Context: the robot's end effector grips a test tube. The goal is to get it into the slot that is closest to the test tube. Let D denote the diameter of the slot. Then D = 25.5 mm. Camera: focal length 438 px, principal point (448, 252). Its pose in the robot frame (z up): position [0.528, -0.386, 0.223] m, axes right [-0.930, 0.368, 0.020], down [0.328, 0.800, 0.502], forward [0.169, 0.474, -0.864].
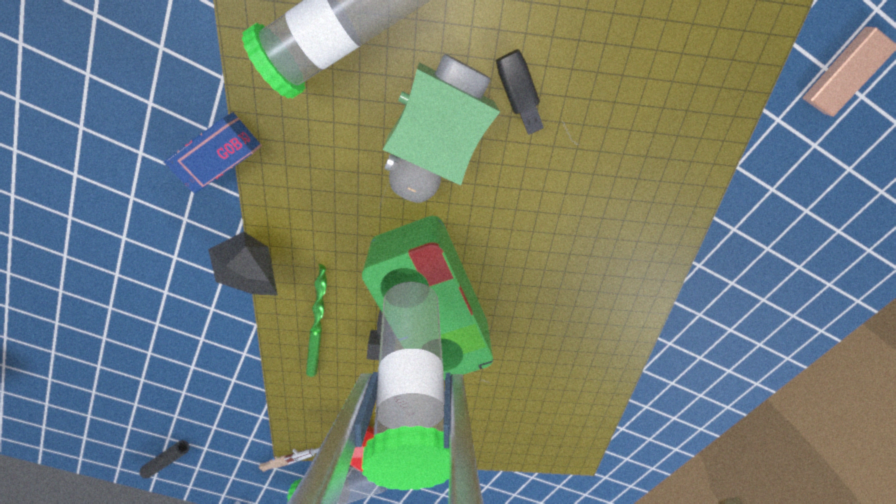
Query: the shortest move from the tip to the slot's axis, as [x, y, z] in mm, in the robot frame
[8.9, 8.7, 0.0]
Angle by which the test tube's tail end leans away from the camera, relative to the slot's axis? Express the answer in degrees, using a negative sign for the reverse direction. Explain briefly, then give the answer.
If it were straight, the test tube would be seen about 37° from end-on
It's seen about 45° from end-on
Its tail end leans 45 - 37 = 8° away from the camera, so its tip points toward the camera
So: 8
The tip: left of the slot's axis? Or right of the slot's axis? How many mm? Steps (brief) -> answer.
Tip at (411, 300), slot at (404, 288)
Gap along the axis ≈ 25.8 mm
Pushed straight in, it lands at (413, 270)
Its miss has a component of 7.0 px right
Scale that way ≈ 1.95 px/mm
Offset = 7.0 / 1.95 = 3.6 mm
So: right, 3.6 mm
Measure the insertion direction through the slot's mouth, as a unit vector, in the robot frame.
[0.00, 0.00, -1.00]
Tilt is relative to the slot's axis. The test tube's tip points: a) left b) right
a
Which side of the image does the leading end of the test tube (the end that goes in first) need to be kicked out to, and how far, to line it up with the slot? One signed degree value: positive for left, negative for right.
-4°
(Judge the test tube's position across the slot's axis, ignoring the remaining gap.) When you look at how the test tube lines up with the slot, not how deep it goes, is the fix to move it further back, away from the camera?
Yes
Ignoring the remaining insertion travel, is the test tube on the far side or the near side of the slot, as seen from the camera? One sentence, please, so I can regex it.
It is on the near side.
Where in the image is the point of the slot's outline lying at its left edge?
(380, 286)
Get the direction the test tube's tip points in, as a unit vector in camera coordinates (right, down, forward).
[-0.06, -0.63, 0.77]
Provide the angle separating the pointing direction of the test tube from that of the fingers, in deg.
26 degrees
